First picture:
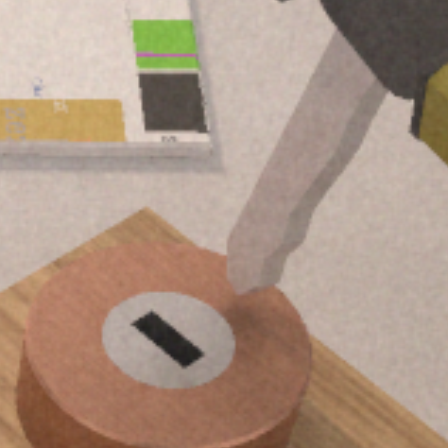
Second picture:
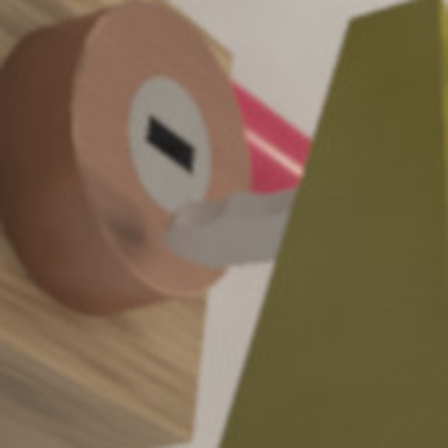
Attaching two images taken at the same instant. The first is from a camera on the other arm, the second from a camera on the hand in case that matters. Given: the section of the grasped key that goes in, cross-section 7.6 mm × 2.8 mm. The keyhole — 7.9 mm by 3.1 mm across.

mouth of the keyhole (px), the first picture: [167, 339]
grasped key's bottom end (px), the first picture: [243, 285]
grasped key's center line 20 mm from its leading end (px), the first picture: [323, 138]
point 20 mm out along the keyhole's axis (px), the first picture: [202, 195]
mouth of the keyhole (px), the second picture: [170, 144]
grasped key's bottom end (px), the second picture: [172, 234]
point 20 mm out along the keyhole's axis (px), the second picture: [347, 98]
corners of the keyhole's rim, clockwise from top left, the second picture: [149, 113], [195, 147], [191, 175], [145, 141]
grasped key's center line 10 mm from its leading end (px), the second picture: [254, 224]
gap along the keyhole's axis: 1.9 mm
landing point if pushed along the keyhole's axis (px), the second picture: [156, 238]
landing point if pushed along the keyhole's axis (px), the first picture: [240, 298]
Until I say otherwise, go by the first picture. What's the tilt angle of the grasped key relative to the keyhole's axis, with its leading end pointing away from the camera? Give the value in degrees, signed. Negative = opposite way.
-4
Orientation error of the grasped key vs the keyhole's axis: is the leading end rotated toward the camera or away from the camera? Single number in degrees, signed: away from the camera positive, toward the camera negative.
-4
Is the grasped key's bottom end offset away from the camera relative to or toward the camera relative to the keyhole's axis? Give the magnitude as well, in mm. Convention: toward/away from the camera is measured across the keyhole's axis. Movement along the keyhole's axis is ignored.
8.0 mm away
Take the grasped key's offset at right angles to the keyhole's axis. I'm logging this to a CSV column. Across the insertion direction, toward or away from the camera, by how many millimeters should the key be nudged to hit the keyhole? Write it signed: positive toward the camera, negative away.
8.0
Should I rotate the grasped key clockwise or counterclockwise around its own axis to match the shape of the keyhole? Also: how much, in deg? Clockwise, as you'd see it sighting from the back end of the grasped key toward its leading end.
17 degrees counterclockwise
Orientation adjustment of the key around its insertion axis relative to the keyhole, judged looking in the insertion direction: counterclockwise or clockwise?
counterclockwise
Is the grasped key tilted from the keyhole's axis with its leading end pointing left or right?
left
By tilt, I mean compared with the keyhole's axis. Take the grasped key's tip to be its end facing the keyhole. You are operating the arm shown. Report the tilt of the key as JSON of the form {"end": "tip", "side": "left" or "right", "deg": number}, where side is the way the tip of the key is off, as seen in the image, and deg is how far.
{"end": "tip", "side": "left", "deg": 10}
